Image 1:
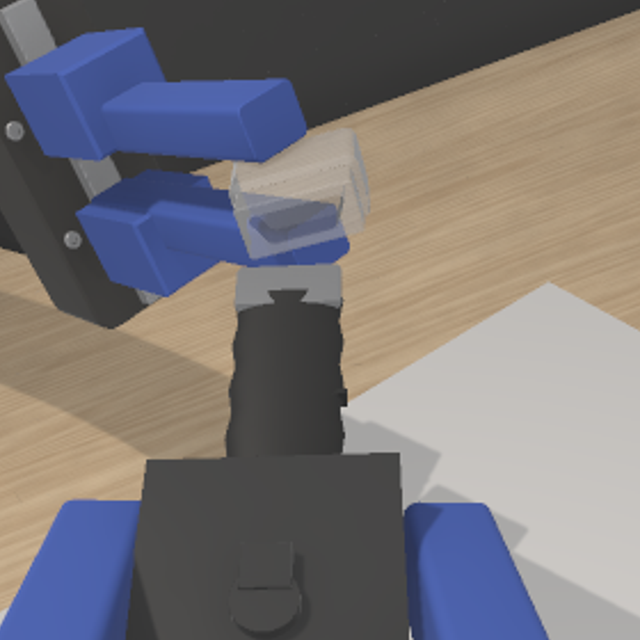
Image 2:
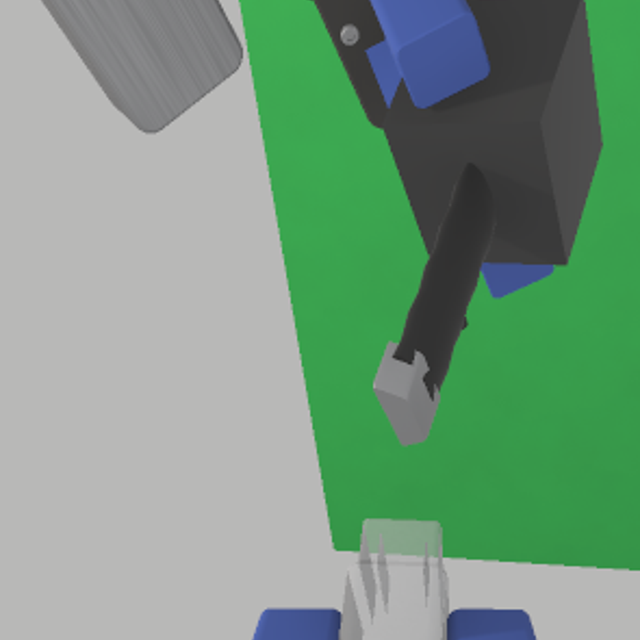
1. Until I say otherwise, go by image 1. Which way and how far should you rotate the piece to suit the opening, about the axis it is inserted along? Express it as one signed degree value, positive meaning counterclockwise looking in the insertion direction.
+12.4°

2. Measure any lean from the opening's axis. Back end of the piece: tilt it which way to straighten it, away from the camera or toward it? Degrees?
Toward the camera, 13.1°

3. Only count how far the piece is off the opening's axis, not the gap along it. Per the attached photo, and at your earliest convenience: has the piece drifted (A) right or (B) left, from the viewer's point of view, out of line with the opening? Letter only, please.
B

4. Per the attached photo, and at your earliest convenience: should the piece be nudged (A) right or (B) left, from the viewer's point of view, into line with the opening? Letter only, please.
A

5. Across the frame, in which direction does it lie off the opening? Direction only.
left

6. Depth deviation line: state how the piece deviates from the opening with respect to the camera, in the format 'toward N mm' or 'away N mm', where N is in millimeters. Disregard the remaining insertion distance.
toward 2.6 mm

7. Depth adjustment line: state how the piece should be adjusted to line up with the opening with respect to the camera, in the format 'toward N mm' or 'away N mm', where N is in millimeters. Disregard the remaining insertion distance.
away 2.6 mm
